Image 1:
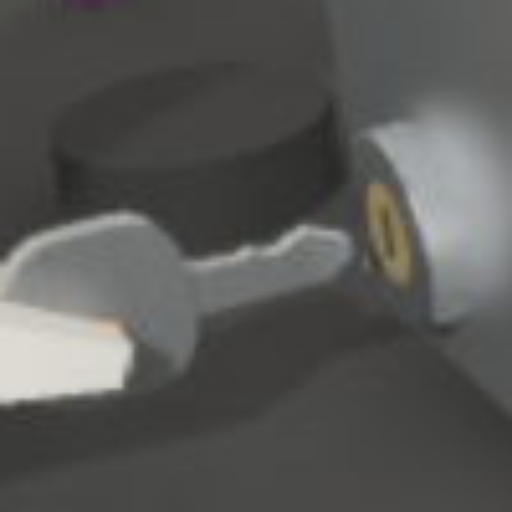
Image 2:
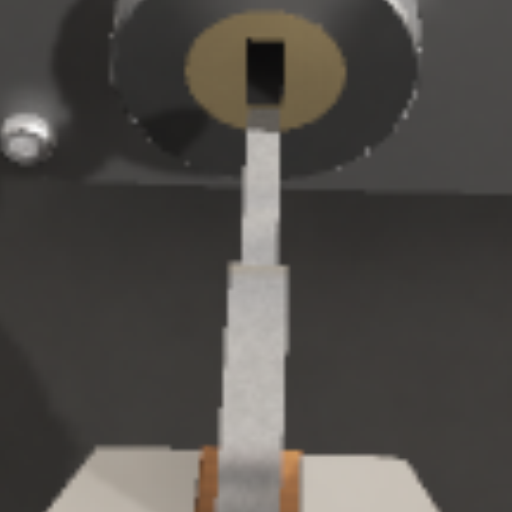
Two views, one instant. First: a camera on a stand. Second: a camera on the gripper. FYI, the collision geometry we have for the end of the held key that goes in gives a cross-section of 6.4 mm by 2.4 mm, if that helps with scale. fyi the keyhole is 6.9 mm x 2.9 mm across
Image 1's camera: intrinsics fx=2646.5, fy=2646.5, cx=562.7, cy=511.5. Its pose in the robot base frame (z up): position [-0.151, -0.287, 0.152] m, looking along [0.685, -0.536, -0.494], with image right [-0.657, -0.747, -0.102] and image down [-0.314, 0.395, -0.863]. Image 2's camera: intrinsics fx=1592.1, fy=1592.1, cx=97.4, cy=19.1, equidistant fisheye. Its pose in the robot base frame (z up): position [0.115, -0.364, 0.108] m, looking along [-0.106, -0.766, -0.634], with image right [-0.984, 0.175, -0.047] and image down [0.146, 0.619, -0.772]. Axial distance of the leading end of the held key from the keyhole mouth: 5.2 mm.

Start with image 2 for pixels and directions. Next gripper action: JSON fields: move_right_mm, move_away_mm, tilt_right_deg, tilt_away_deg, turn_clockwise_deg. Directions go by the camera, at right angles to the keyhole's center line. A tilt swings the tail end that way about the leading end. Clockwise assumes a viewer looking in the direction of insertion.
{"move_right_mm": 0.0, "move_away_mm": 0.1, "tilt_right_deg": 0, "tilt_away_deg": 0, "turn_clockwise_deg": 0}
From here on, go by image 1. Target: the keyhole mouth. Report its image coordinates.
(388, 232)
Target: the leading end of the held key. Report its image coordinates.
(347, 243)
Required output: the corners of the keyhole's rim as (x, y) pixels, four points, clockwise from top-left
(379, 202), (389, 210), (396, 263), (387, 255)
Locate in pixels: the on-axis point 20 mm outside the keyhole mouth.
(231, 277)
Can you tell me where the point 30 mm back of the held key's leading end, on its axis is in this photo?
(106, 311)
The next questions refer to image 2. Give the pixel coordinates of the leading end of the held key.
(264, 117)
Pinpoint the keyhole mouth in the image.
(265, 73)
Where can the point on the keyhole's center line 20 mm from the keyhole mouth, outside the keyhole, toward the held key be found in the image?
(258, 265)
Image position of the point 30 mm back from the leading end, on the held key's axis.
(251, 445)
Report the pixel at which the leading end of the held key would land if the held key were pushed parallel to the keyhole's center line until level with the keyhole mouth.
(265, 71)
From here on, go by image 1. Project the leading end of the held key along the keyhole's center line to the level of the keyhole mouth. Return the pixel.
(388, 231)
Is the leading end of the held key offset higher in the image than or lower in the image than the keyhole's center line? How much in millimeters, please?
Higher, 0.1 mm
